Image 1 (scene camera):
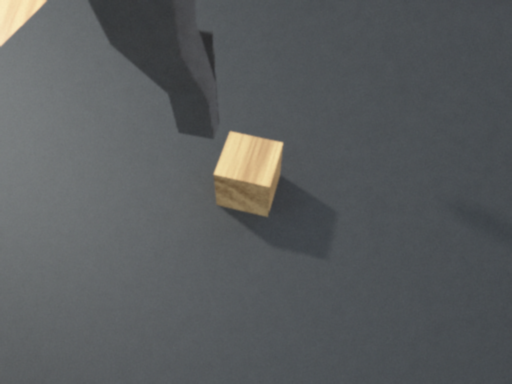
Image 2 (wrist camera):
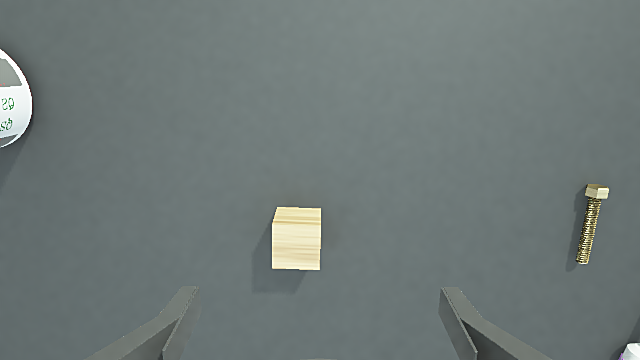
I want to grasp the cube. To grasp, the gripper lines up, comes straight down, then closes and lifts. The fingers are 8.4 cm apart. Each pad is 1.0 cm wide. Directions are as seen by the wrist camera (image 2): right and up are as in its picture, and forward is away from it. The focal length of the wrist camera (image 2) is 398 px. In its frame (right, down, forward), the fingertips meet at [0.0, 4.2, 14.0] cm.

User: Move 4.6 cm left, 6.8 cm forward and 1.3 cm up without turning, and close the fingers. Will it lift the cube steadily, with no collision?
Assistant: No
